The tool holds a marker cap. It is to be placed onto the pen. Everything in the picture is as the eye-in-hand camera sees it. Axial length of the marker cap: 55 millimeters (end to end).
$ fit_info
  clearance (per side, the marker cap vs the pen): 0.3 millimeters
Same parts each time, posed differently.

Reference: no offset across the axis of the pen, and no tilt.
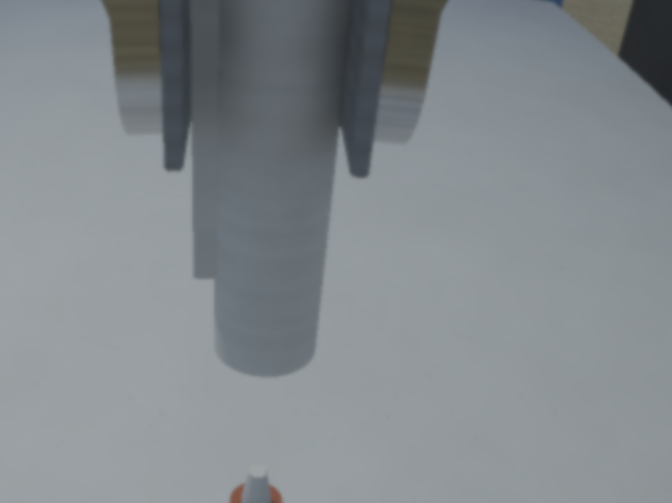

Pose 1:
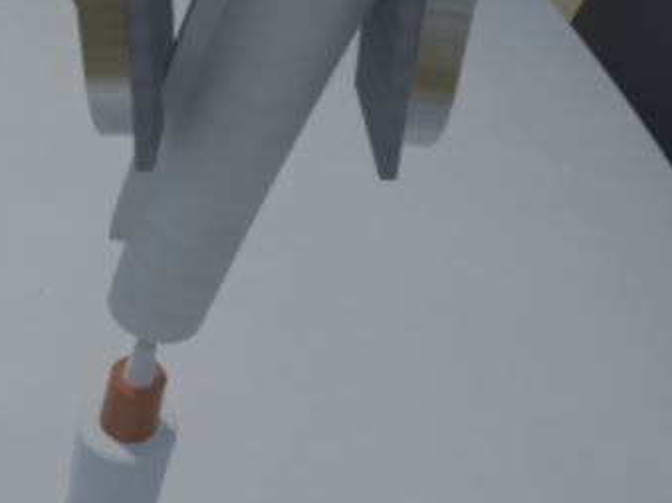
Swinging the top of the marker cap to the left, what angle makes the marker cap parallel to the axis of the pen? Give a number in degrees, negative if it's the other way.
6
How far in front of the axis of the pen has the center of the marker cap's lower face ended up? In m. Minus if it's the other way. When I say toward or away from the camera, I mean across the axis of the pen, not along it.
0.000
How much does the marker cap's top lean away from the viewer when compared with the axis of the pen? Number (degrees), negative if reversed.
-3
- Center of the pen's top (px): (146, 342)
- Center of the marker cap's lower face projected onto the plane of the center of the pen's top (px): (146, 343)

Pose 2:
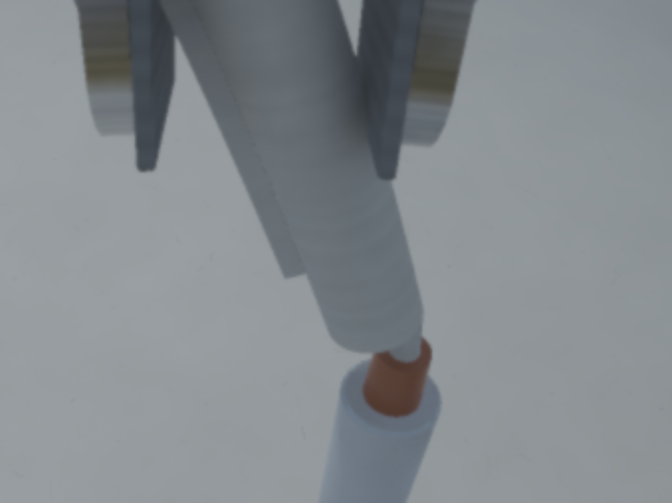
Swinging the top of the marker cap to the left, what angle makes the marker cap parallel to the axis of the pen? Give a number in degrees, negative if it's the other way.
-20
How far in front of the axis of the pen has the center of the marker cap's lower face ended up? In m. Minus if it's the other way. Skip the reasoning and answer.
0.004
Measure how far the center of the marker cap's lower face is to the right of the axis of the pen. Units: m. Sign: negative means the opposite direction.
-0.005
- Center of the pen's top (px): (413, 317)
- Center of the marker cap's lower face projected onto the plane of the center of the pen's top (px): (372, 329)

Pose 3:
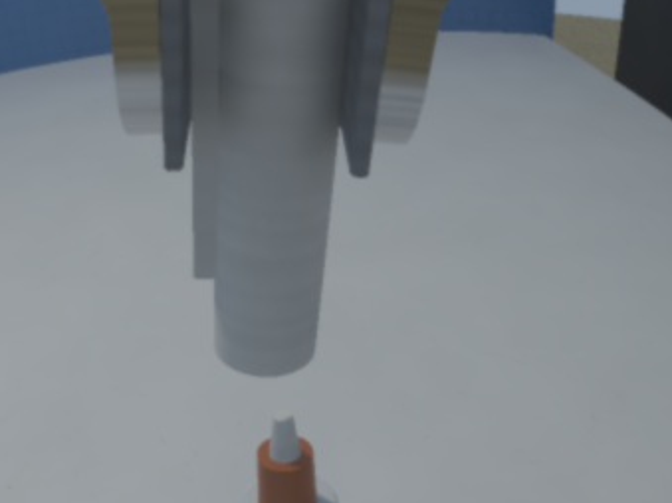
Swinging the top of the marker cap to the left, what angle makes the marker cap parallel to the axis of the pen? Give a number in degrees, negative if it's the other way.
6
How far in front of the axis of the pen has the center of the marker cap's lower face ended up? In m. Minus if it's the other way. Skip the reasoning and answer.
0.001
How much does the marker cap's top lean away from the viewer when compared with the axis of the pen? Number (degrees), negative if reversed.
-6
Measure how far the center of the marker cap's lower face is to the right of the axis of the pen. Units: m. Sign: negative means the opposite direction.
-0.002
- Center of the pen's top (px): (282, 415)
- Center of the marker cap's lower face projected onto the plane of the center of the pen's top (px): (270, 423)
